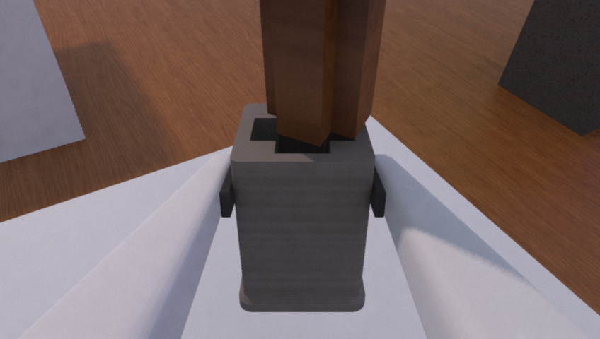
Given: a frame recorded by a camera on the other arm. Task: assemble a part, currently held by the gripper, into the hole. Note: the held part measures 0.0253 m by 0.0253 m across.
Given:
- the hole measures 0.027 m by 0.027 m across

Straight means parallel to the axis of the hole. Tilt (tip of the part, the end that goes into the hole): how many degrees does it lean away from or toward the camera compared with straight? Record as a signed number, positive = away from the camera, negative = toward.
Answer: 11°
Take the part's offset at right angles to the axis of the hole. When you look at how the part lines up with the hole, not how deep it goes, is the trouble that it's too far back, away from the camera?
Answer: Yes
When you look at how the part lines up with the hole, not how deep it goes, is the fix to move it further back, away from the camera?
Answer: No
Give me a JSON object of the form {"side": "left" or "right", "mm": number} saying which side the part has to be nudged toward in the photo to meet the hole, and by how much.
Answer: {"side": "left", "mm": 4.5}
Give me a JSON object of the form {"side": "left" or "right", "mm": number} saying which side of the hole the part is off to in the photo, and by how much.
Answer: {"side": "right", "mm": 4.5}
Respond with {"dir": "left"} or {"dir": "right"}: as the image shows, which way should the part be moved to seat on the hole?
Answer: {"dir": "left"}
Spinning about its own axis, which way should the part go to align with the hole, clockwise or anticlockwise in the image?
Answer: It should go anticlockwise.
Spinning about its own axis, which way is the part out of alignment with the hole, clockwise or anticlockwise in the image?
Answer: It's out clockwise.
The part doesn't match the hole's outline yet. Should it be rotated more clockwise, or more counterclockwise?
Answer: It should be rotated more counterclockwise.
